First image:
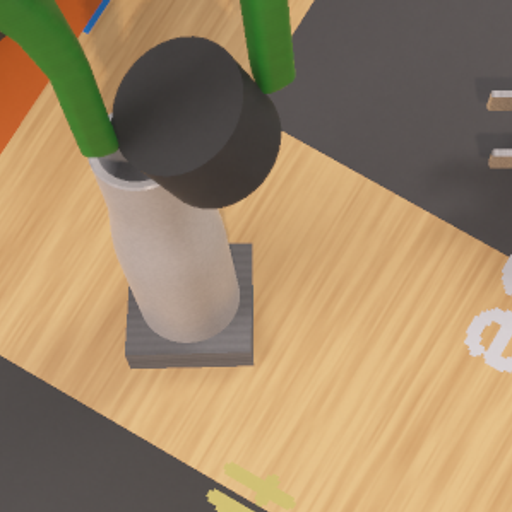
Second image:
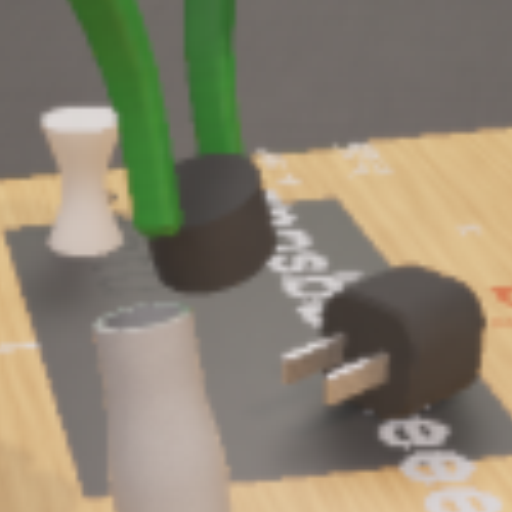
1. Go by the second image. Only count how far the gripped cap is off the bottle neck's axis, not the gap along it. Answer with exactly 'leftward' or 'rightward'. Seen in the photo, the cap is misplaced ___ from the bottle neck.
rightward
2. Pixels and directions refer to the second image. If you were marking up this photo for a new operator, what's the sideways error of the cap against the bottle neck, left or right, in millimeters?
Right, 14.3 mm
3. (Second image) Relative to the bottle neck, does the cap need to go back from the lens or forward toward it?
Forward toward the lens, 5.3 mm.
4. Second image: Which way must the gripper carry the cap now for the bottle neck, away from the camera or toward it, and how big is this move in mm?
Toward the camera, 5.3 mm.
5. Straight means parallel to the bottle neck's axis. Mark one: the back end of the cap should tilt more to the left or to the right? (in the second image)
right
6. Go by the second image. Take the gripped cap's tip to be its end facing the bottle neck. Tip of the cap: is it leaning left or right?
Right.
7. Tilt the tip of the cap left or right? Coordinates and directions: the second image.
Left
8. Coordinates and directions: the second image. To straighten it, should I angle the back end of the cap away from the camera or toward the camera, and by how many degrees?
Away from the camera, 21 degrees
